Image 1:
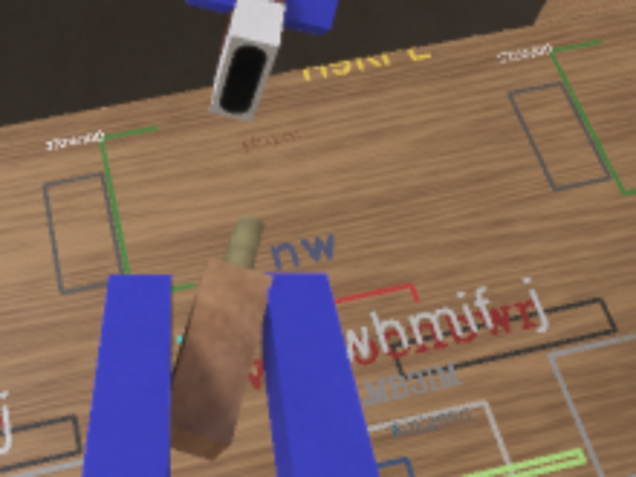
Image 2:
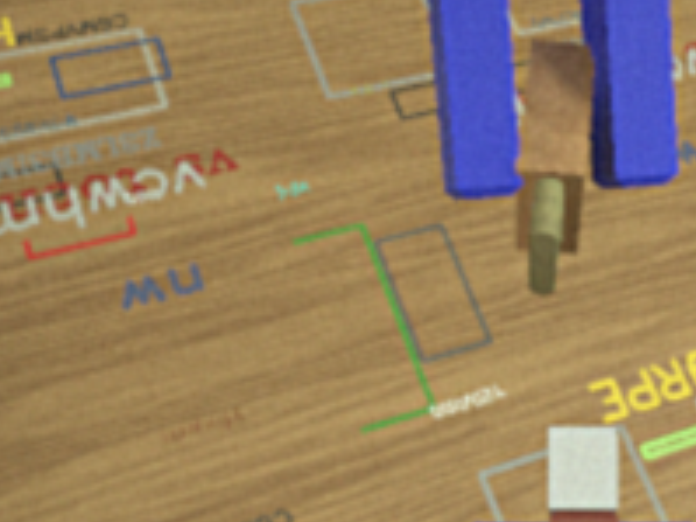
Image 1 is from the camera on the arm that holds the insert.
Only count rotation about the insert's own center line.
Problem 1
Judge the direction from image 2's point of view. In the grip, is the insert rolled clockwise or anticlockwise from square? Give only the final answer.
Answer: Anticlockwise
